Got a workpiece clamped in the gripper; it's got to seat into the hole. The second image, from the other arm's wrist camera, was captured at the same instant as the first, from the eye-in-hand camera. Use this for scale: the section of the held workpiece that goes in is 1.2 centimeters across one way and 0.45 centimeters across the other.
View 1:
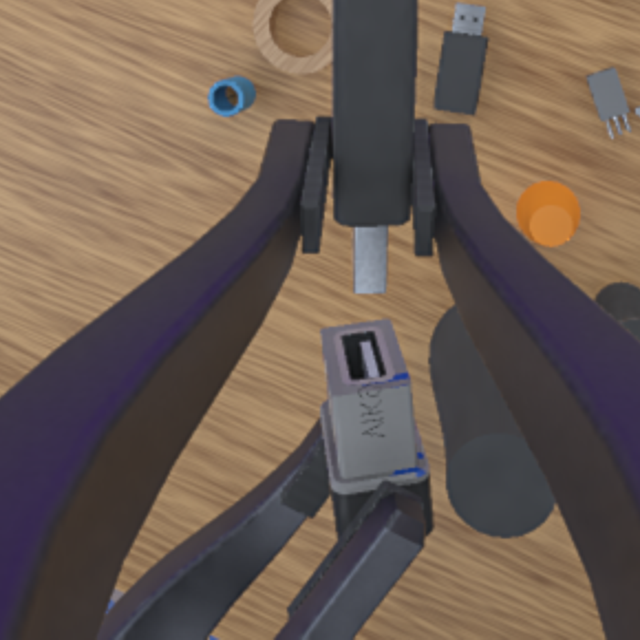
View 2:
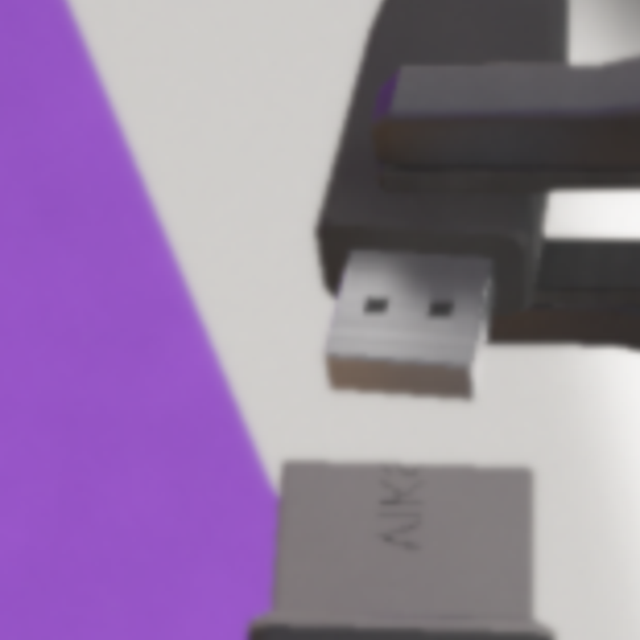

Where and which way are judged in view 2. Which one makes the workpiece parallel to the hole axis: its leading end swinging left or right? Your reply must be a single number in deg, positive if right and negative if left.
8
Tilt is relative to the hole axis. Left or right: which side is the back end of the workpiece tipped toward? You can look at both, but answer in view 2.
Right
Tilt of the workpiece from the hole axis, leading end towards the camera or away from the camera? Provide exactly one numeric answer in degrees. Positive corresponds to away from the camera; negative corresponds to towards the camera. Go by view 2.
-5
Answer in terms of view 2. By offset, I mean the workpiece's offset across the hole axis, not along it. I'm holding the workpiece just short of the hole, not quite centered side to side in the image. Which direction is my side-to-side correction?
Rightward.
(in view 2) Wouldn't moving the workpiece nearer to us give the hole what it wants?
Yes
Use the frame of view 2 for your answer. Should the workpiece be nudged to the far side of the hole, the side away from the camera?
No
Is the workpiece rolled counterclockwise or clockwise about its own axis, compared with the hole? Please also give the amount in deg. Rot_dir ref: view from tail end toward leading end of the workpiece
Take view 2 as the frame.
5° clockwise
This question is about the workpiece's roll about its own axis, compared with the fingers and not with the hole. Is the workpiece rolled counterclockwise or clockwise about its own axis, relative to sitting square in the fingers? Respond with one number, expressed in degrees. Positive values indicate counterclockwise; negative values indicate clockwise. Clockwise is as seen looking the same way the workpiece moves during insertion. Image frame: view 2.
4
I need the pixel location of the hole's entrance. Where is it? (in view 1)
(362, 354)
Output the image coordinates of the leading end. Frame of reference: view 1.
(367, 269)
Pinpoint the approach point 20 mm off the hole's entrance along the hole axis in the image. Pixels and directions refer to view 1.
(349, 226)
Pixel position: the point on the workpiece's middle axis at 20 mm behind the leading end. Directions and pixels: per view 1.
(370, 141)
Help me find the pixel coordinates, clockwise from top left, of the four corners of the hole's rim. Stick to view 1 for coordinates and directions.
(340, 335), (374, 330), (387, 376), (350, 381)
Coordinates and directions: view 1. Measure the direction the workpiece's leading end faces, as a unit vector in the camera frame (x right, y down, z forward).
[-0.01, 0.92, 0.40]
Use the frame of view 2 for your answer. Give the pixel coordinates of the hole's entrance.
(406, 502)
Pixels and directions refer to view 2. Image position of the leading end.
(398, 379)
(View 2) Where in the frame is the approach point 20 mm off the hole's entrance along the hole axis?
(414, 291)
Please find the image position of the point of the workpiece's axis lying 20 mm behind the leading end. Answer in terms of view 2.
(437, 204)
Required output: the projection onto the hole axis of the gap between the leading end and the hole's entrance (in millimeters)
12.7
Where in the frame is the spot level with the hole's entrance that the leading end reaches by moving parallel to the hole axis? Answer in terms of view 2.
(393, 515)
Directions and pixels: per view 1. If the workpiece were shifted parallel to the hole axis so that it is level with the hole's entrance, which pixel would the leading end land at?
(375, 349)
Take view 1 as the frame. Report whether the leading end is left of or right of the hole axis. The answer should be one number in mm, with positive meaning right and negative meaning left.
1.9
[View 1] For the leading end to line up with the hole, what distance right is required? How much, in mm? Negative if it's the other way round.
-1.9
